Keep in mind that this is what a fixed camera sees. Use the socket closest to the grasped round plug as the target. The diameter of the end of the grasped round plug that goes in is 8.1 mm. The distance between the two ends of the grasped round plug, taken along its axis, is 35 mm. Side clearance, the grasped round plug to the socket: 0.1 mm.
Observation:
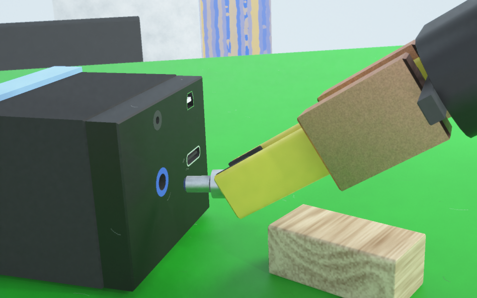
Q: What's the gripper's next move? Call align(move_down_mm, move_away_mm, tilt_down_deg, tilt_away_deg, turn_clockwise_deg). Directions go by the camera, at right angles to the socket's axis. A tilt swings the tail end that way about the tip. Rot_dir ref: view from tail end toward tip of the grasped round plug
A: align(-0.1, -0.7, 5, -8, 0)
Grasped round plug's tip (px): (184, 184)
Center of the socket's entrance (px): (162, 182)
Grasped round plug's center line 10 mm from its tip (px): (205, 184)
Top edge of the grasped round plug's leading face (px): (184, 178)
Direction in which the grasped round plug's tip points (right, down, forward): [-0.99, 0.01, 0.17]
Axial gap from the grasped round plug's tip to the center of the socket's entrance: 11.7 mm
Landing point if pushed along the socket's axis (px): (162, 182)
